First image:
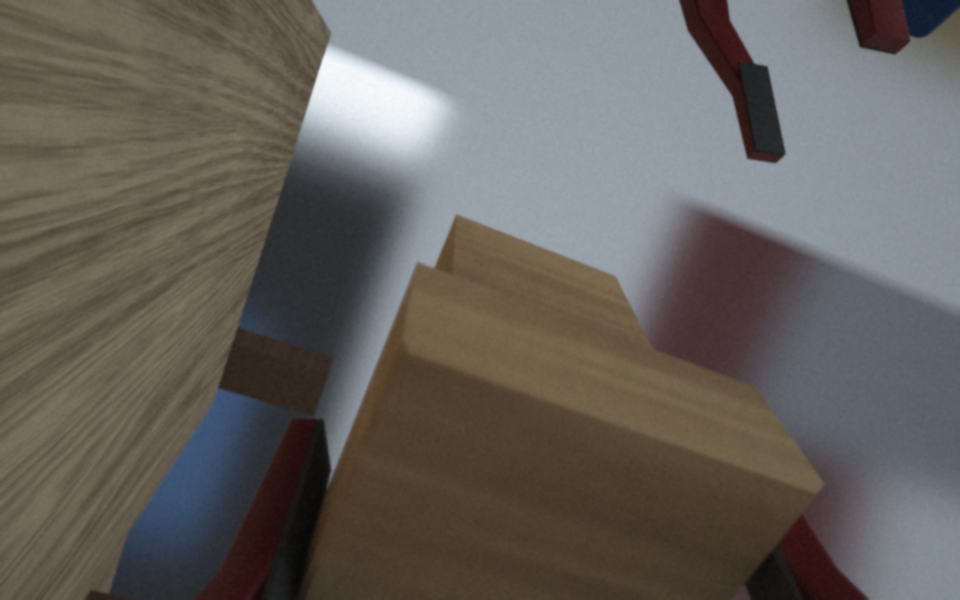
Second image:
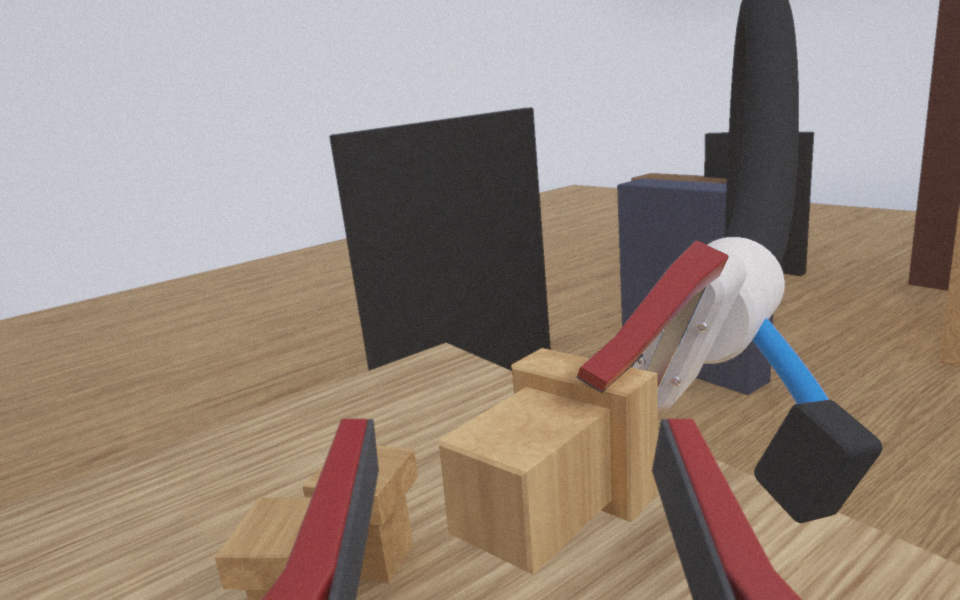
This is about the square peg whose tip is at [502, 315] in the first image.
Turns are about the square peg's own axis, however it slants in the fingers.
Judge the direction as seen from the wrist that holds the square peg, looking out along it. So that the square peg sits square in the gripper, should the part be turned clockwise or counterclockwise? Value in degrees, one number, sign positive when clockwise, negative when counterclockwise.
-22

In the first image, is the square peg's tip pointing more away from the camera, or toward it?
Away
